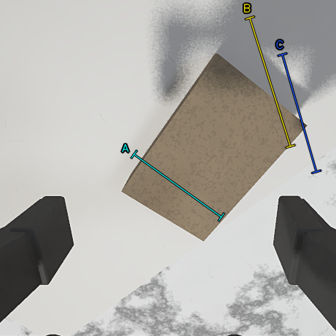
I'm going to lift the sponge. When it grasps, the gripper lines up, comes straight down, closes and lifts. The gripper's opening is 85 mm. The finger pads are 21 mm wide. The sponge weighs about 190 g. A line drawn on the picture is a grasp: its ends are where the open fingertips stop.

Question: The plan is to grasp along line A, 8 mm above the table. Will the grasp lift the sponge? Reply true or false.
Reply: true
